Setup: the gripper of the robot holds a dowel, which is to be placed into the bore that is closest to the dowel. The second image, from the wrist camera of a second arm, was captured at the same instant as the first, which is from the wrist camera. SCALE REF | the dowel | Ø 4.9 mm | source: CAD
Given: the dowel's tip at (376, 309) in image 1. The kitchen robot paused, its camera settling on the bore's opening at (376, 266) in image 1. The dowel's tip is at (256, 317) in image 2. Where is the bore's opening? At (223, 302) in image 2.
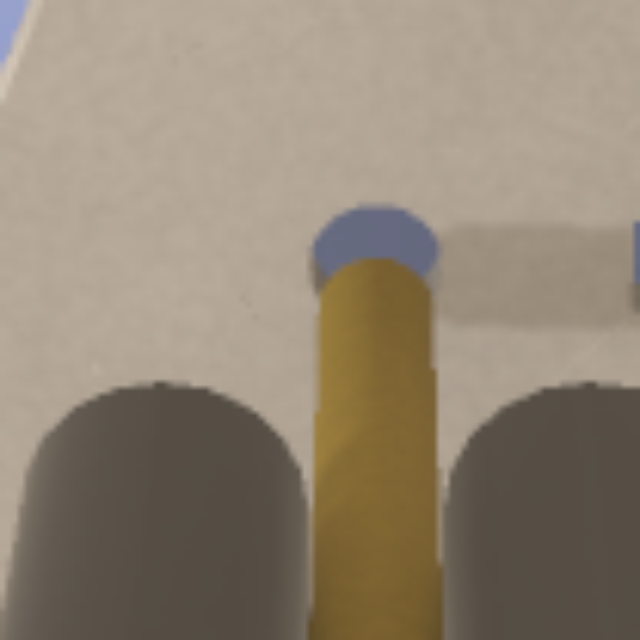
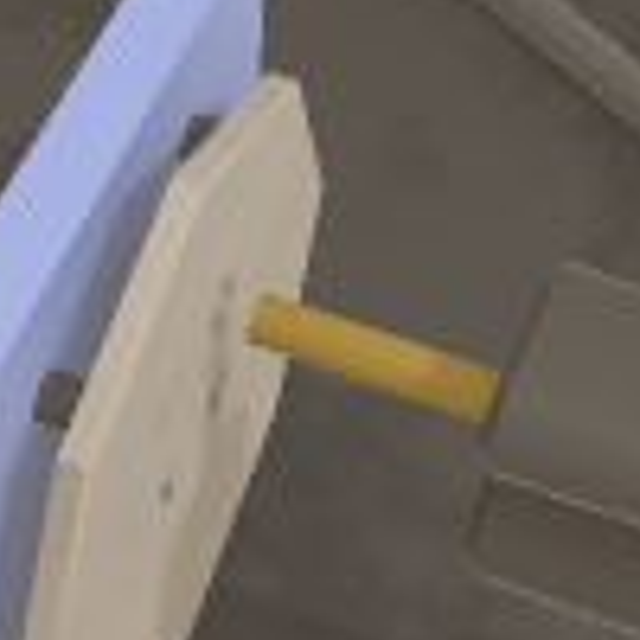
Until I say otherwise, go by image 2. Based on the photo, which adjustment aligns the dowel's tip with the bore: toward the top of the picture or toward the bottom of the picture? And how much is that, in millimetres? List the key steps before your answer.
Leading end at (256, 317), bore at (223, 302)
Gap along the axis ≈ 3.5 mm
Pushed straight in, it lands at (221, 305)
Its miss has a component of 3.5 px toward the bottom of the picture
Scale that way ≈ 10.81 px/mm
Offset = 3.5 / 10.81 = 0.3 mm
Final answer: 0.3 mm up
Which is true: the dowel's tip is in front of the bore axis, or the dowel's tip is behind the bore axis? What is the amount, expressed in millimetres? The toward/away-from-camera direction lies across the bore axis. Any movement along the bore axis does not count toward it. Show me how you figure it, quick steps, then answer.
Image 2: leading end at (256, 317), bore at (223, 302)
Image 1: leading end at (376, 309), bore at (376, 266)
Let g be the gap along the axis, d the offset away from image 2's camera, and s the offset downward in image 2
s ≈ 0.3 mm
In image 2 it looks 3.3 mm out along the axis: 0.98 g + 0.22 d = 3.3
In image 1 it looks 0.0 mm across the axis (right is positive): 0.78 d + 0.62 s = 0.0
Solving: g = 3.4 mm, d = -0.2 mm
Final answer: 0.2 mm in front
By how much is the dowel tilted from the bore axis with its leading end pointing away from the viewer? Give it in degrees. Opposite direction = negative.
0
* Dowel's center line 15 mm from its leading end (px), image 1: (376, 477)
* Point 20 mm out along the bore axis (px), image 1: (375, 486)
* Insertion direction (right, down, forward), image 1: [0.00, -0.41, 0.91]
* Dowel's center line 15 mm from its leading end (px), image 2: (408, 369)
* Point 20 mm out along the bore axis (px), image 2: (426, 371)
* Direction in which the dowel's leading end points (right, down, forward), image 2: [-0.92, -0.28, 0.28]
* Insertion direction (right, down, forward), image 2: [-0.92, -0.27, 0.28]
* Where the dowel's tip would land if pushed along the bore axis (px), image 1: (376, 274)
